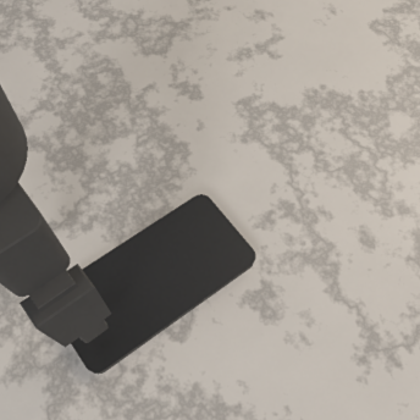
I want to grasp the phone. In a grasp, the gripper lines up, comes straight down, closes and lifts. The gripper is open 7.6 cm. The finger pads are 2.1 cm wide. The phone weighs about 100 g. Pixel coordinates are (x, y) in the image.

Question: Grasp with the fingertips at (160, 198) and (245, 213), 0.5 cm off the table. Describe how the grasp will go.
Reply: It slips out as the fingers close.
